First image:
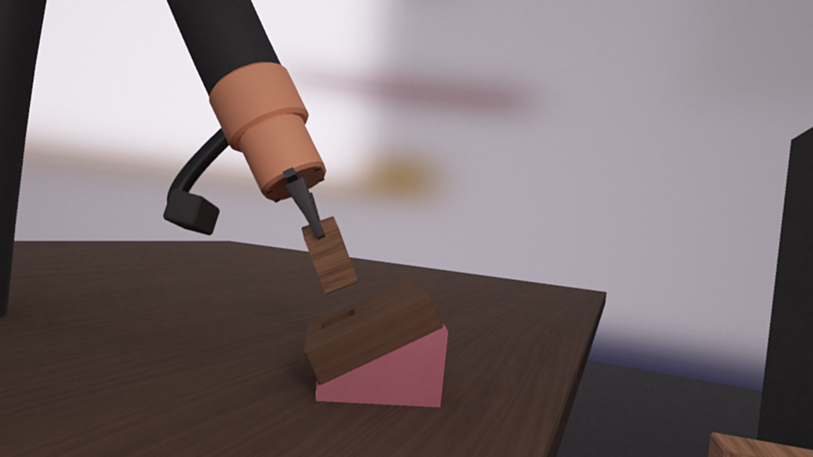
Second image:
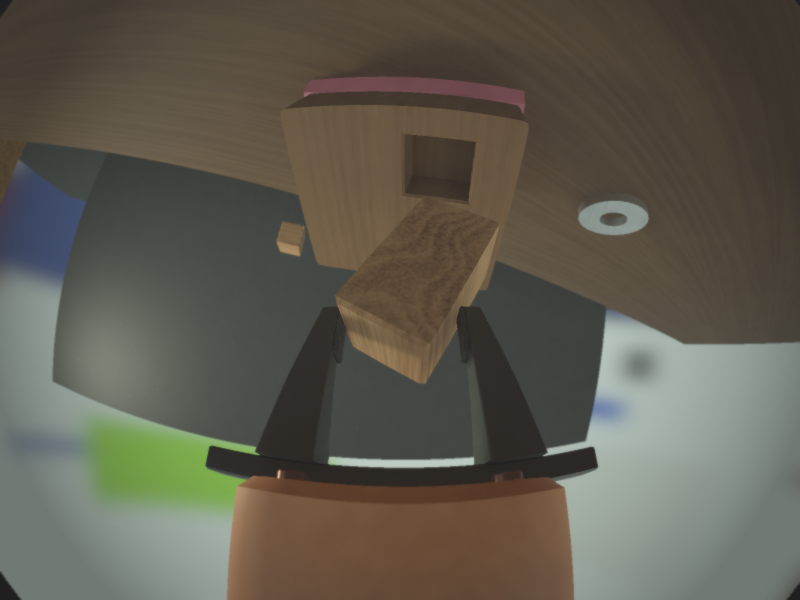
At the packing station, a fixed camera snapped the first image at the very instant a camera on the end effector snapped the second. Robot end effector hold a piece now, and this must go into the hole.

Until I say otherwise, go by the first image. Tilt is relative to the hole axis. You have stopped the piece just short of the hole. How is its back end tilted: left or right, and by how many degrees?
Right, 3°
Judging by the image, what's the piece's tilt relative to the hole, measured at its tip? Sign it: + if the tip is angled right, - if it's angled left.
-3°
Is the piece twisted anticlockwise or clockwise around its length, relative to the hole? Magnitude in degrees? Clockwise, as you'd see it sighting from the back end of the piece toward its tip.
0°
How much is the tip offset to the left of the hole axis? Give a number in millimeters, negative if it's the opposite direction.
-14
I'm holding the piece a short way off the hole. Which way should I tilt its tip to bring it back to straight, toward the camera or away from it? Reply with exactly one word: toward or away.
toward
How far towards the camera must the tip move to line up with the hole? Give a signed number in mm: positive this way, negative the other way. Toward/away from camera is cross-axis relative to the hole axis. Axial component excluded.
11
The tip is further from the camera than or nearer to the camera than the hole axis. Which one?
further
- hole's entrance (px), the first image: (337, 318)
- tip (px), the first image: (339, 281)
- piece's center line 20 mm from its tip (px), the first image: (331, 260)
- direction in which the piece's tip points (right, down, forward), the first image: [0.27, 0.88, 0.40]
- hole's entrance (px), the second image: (438, 169)
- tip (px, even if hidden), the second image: (458, 236)
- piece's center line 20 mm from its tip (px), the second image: (433, 273)
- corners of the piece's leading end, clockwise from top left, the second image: (429, 198), (496, 222), (484, 271), (427, 248)
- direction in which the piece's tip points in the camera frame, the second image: [0.51, -0.70, 0.49]
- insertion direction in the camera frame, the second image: [0.21, -0.76, 0.62]
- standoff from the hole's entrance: 24 mm
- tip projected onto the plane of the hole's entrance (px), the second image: (463, 200)
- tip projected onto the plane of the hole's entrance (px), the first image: (351, 308)
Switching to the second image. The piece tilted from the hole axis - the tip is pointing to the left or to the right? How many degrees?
19° right
